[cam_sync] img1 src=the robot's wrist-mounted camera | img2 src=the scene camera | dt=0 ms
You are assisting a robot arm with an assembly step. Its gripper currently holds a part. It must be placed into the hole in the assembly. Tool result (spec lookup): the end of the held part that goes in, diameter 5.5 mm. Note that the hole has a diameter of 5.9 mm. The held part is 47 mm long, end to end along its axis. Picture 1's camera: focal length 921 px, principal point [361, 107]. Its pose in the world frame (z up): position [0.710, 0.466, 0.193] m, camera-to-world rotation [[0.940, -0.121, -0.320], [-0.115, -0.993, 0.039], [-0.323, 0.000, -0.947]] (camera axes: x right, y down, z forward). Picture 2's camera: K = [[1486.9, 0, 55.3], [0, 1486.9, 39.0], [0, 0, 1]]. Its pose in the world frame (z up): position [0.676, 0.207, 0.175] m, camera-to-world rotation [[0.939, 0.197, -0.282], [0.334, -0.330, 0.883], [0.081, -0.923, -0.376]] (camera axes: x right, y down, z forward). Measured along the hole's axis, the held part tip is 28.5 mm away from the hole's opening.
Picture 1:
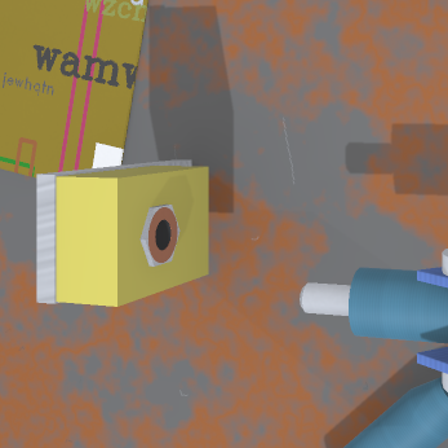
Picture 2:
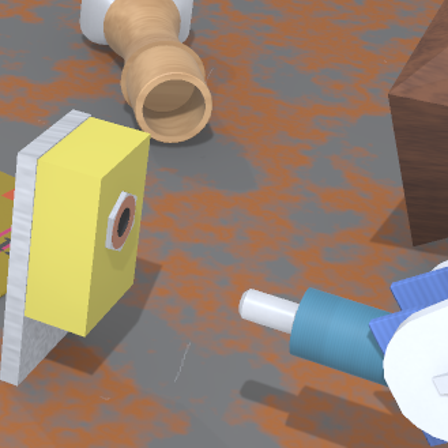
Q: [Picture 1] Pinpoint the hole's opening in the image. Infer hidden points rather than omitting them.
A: [163, 234]

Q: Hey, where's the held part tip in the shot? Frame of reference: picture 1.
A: [303, 297]

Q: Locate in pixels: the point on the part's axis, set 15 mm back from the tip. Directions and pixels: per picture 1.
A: [380, 302]

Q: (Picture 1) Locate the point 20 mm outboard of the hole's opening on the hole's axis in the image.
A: [257, 239]

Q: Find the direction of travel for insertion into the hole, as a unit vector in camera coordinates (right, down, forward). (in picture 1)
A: [-0.95, 0.00, 0.32]

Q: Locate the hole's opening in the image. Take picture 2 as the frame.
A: [123, 222]

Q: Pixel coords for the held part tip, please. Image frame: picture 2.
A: [242, 302]

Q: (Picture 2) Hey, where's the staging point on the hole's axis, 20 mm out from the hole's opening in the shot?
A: [220, 252]

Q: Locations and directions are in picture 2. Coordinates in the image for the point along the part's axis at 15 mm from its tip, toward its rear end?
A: [322, 328]

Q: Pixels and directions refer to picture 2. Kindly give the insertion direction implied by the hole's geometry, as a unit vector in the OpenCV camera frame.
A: [-0.89, -0.24, 0.39]

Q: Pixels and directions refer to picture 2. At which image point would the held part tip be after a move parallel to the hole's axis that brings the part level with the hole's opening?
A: [99, 255]

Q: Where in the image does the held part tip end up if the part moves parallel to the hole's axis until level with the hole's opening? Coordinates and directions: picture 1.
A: [169, 287]

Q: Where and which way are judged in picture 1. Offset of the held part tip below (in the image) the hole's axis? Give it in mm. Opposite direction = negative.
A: 10.0

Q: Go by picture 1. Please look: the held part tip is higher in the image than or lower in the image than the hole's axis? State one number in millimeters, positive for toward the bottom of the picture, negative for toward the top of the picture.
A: 10.0

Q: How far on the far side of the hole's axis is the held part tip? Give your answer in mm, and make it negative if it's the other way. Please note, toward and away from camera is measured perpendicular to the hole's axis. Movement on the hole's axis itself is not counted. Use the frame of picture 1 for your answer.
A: 4.2

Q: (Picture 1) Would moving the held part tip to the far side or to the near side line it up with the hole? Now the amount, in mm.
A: near side, 4.2 mm
